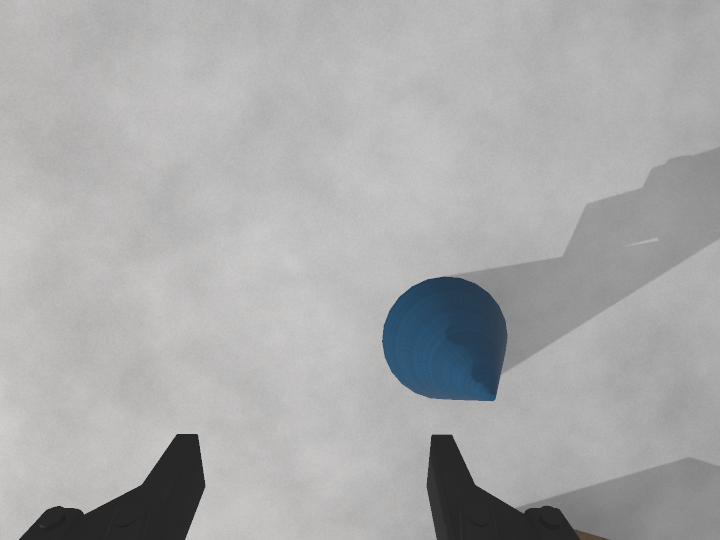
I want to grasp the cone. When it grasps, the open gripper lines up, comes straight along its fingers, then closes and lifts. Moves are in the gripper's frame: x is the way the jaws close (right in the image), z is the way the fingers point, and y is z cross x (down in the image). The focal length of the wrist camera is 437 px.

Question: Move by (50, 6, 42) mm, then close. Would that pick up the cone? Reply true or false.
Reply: true

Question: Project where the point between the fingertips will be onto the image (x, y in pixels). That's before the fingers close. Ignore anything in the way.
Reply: (459, 387)

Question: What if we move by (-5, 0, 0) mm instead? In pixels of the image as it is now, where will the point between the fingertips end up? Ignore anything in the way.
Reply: (298, 461)

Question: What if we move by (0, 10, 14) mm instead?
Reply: (320, 451)

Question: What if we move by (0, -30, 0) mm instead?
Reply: (313, 369)

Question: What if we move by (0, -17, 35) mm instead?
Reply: (323, 341)

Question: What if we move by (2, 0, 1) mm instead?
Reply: (324, 459)

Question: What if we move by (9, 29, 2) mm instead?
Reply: (348, 530)

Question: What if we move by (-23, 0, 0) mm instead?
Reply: (233, 461)

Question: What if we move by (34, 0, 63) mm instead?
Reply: (411, 343)
